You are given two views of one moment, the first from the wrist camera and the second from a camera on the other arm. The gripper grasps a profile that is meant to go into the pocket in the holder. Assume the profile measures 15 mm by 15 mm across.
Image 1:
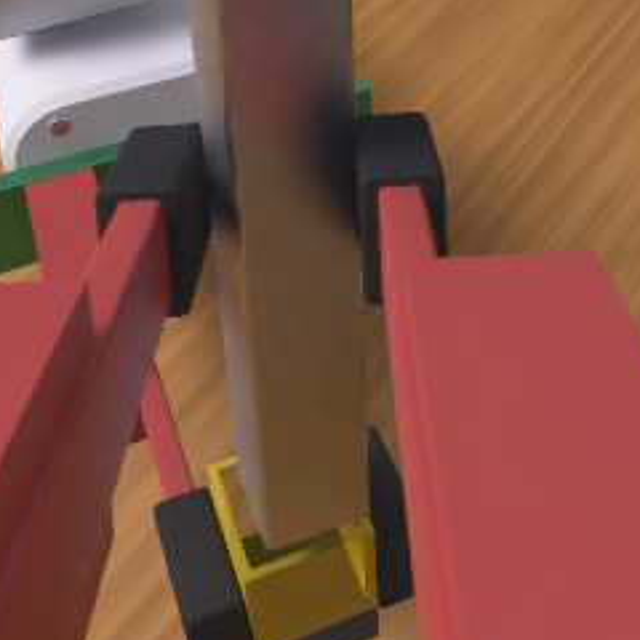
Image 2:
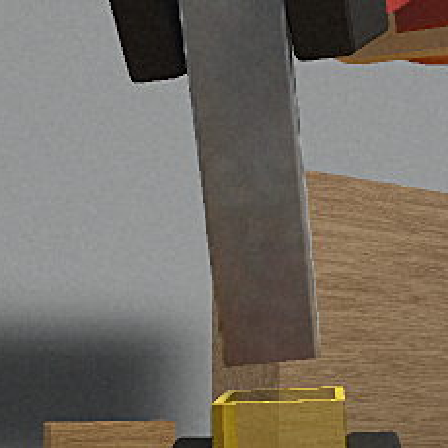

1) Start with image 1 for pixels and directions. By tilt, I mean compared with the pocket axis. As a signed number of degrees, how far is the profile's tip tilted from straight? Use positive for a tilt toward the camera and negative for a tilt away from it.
+9°

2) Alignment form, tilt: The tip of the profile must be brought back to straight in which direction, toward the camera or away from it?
The tip must be brought back 9° away from the camera.

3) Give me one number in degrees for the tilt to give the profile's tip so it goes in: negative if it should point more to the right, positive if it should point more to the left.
-2°

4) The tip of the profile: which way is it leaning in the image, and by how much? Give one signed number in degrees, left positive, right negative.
2°

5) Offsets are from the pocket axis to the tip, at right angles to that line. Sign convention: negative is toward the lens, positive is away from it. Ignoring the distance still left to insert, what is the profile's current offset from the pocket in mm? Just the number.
-3.4

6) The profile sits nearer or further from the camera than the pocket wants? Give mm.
Nearer, 3.4 mm.

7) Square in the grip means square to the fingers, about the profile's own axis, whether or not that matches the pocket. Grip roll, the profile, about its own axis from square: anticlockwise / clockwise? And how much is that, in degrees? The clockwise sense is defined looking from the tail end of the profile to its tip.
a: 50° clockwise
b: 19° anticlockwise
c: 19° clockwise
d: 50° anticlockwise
b
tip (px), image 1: x=302, y=491
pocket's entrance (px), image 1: x=288, y=497
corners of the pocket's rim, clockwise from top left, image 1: x=217, y=470, x=322, y=432, x=362, y=526, x=250, y=570
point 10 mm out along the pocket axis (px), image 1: x=283, y=457
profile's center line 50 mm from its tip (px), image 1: x=281, y=196
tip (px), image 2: x=274, y=352
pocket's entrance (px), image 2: x=282, y=394
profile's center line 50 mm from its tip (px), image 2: x=238, y=21
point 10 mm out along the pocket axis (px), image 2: x=280, y=330
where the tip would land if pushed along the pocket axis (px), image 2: x=275, y=392
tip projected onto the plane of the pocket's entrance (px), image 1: x=305, y=516

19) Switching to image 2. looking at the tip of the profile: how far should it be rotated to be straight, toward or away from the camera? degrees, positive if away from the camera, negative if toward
-9°

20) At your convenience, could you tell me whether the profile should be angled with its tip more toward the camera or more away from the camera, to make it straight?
Toward
